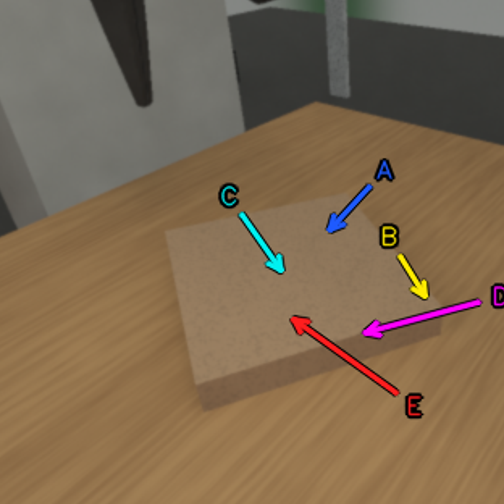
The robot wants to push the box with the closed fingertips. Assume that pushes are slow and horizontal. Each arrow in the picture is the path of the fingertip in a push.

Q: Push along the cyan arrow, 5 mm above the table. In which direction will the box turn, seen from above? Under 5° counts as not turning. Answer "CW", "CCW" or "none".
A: none
